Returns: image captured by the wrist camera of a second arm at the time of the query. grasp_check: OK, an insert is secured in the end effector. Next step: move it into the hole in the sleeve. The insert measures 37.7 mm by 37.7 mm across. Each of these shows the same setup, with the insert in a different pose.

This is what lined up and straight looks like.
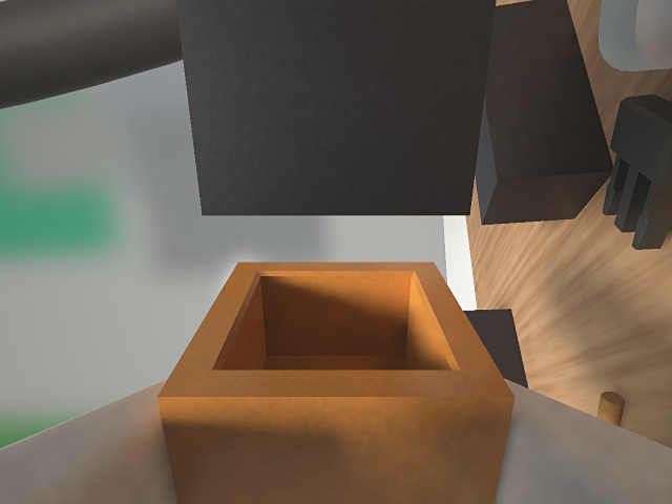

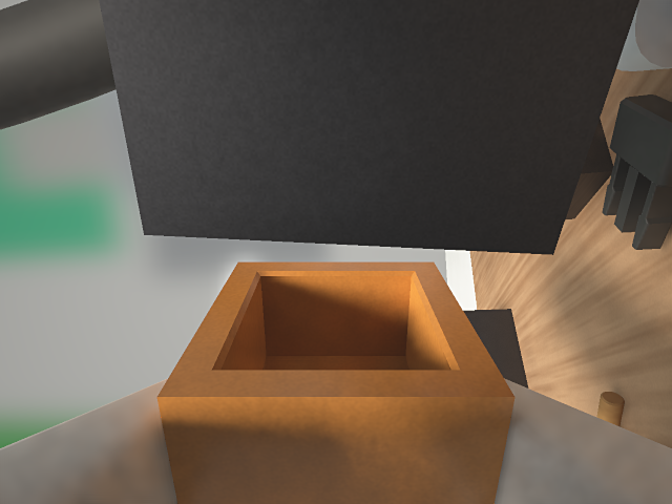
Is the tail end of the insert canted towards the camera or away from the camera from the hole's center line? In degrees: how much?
towards, 7°
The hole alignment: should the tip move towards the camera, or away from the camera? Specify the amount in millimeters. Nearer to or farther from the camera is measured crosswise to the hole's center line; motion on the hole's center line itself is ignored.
away, 20.1 mm
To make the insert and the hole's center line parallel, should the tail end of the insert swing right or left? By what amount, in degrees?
left, 3°
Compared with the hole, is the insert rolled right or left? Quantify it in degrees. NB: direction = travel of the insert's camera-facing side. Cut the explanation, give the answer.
left, 1°
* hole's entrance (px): (336, 309)

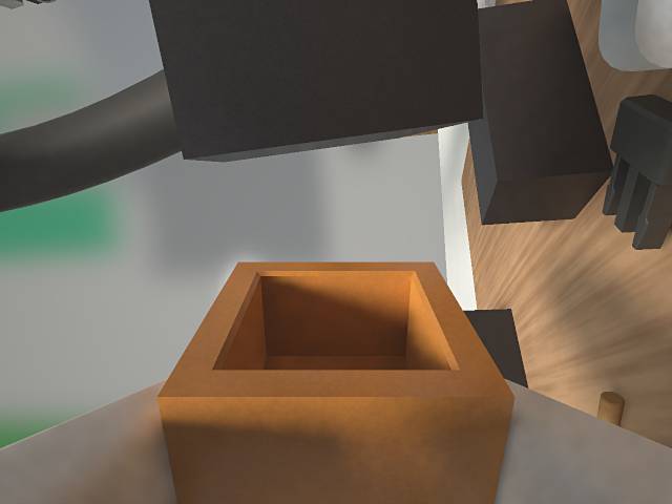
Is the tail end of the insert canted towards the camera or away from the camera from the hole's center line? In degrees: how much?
away, 8°
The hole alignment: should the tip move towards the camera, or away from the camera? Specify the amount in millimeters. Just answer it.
away, 3.8 mm
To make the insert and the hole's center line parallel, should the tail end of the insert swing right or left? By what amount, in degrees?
right, 8°
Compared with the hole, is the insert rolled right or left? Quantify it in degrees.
right, 9°
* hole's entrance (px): (336, 309)

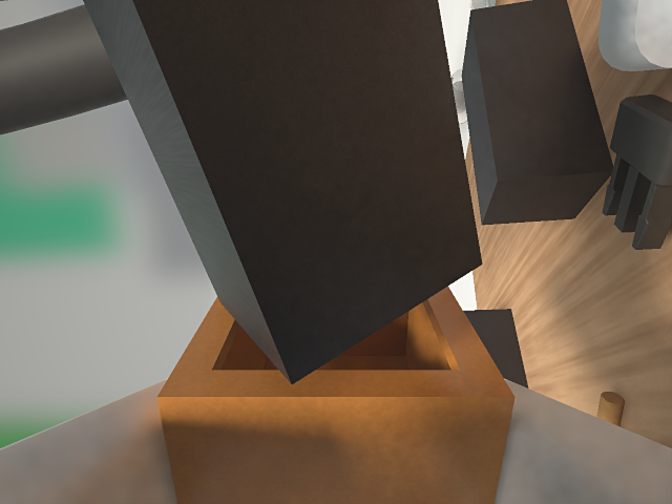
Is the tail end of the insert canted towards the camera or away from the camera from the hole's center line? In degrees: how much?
towards, 1°
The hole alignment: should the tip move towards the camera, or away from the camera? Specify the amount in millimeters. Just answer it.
away, 3.6 mm
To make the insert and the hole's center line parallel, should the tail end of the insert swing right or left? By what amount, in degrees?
right, 16°
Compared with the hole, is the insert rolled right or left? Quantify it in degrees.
right, 31°
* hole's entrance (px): (336, 309)

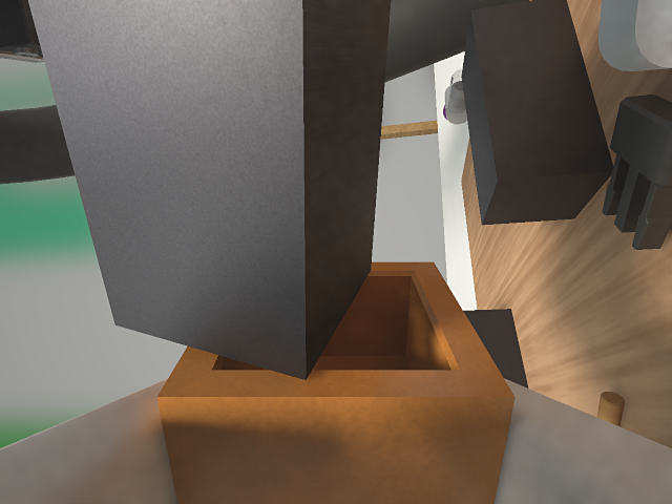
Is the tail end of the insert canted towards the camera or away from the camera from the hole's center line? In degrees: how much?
towards, 6°
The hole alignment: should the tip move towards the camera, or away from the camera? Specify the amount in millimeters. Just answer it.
towards, 3.0 mm
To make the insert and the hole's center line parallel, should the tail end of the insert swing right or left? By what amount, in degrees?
left, 1°
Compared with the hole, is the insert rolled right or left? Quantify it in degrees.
left, 20°
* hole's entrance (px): (336, 309)

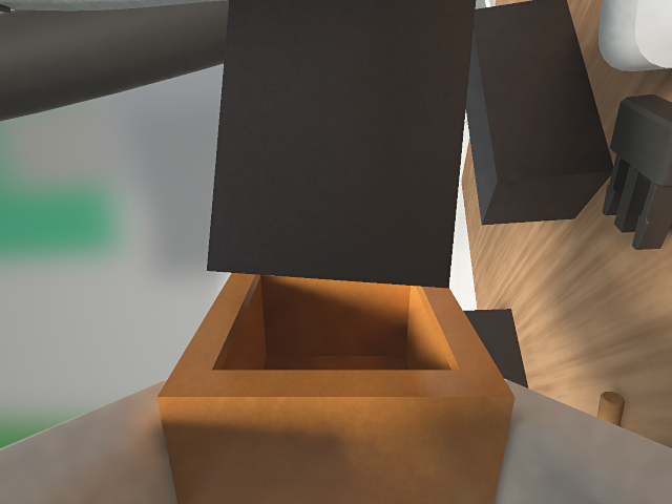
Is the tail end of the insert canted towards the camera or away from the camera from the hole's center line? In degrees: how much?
away, 20°
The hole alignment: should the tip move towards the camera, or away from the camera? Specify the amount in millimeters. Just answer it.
0.0 mm
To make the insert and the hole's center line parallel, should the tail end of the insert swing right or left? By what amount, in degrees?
left, 6°
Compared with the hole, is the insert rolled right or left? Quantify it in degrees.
right, 10°
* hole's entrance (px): (336, 309)
